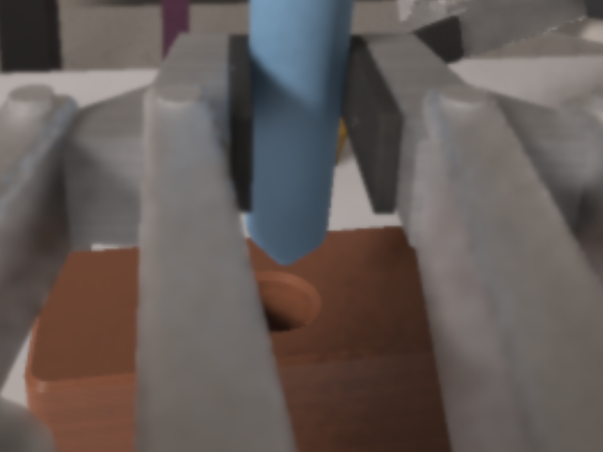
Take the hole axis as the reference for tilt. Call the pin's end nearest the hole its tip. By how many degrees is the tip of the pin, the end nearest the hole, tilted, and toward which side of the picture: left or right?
2° to the left
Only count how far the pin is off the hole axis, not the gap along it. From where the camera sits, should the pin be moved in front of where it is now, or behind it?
behind
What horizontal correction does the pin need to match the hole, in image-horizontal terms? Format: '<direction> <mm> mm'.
left 2.1 mm
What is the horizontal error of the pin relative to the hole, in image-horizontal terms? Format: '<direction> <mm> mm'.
right 2.1 mm
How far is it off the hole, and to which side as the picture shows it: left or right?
2.1 mm to the right
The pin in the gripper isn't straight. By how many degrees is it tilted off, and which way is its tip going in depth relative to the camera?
18°, tip away from the camera
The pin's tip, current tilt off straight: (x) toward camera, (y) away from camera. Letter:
y
